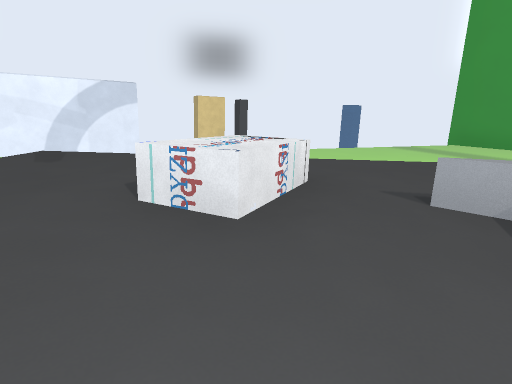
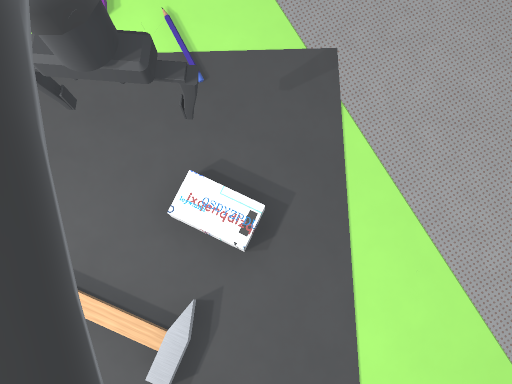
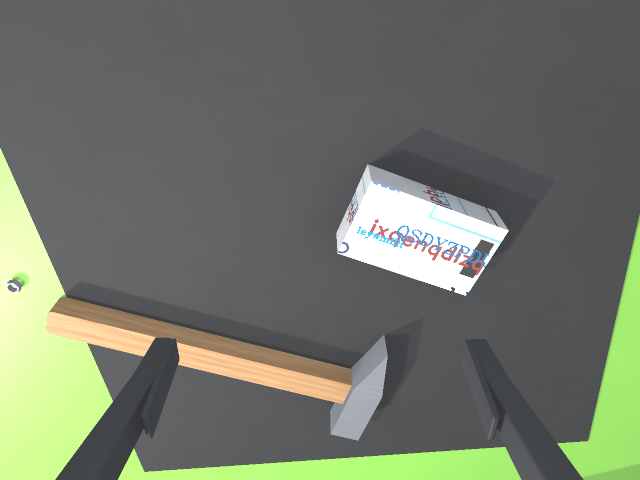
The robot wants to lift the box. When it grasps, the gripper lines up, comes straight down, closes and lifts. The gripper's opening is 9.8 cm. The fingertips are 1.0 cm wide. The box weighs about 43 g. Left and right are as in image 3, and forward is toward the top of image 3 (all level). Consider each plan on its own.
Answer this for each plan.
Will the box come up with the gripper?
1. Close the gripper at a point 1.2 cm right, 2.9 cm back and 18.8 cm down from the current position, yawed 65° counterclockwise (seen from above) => No.
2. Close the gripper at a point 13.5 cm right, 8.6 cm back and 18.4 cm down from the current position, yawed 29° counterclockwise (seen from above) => No.
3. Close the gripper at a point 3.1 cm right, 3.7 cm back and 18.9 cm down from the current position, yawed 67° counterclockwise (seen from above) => Yes.
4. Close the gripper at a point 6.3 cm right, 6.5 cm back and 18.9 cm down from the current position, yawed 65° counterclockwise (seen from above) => Yes.
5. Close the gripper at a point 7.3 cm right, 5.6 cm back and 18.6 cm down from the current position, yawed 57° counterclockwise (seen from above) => Yes.
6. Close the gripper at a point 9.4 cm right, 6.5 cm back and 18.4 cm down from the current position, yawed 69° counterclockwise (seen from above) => Yes.
